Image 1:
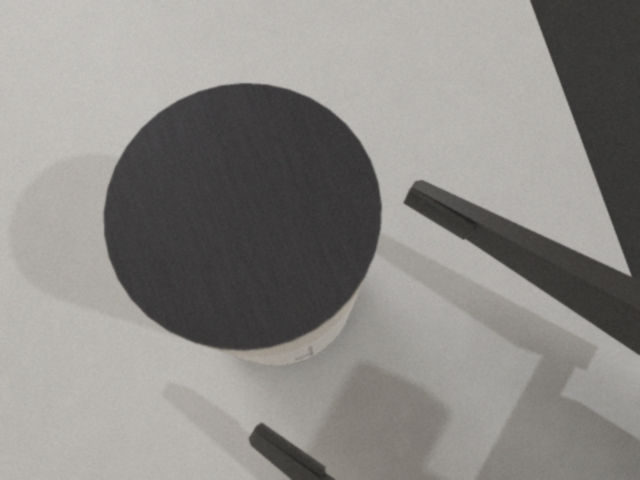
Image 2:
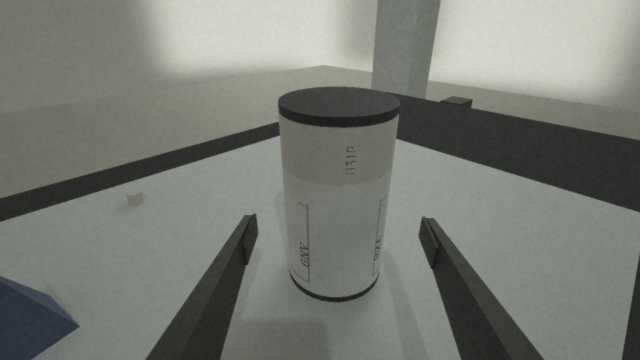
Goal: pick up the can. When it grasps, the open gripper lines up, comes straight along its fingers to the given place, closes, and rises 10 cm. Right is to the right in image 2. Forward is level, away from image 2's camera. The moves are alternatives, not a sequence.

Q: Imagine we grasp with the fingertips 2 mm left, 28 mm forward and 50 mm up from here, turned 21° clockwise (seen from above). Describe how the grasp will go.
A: It's held firmly, and lifts cleanly.

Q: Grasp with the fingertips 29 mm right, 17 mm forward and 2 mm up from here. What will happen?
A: A finger hits the can on the way in.

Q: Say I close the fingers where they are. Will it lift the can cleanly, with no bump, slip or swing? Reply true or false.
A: false

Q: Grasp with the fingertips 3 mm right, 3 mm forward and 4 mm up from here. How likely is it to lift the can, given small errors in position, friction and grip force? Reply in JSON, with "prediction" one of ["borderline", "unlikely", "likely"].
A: {"prediction": "unlikely"}

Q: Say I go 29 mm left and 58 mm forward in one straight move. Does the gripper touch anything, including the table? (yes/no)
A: yes

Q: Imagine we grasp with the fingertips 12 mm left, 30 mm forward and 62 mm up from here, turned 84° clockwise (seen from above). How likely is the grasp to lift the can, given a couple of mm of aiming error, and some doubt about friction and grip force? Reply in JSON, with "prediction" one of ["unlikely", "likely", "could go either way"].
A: {"prediction": "could go either way"}

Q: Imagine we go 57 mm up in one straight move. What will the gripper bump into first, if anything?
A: Nothing
